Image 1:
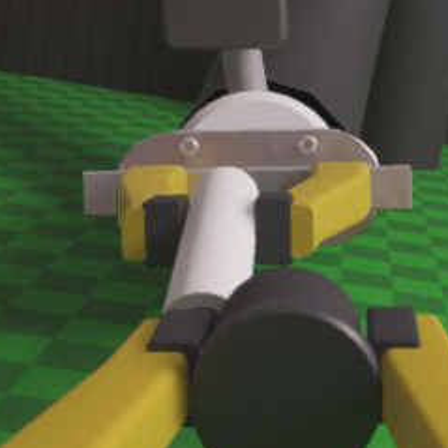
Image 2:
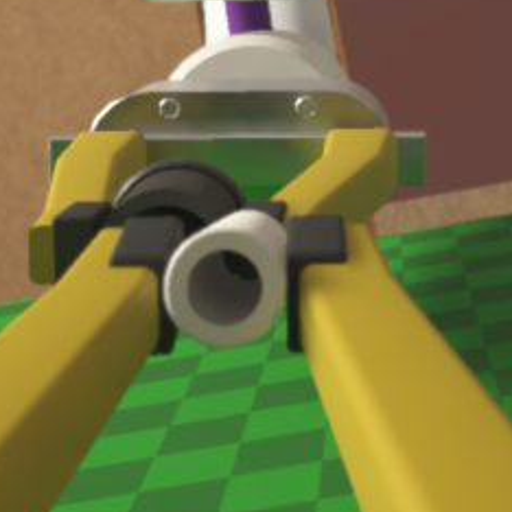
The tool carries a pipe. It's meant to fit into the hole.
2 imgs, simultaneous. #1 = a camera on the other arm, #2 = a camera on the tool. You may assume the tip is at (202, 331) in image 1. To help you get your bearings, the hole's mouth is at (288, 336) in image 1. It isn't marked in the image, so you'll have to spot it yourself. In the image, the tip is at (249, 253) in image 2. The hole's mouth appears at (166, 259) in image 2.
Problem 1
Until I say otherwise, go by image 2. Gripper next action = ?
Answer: Tilt the pipe's back end 8 degrees down in the image, pivoting on its tip. Move the pipe 13 mm left. Then slide it straight in.
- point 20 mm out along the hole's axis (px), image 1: (289, 297)
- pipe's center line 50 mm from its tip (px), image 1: (223, 211)
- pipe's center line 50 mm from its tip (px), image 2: (229, 281)
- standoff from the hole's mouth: 1 mm
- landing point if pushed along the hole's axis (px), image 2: (249, 252)
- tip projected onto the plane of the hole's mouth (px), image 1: (202, 333)
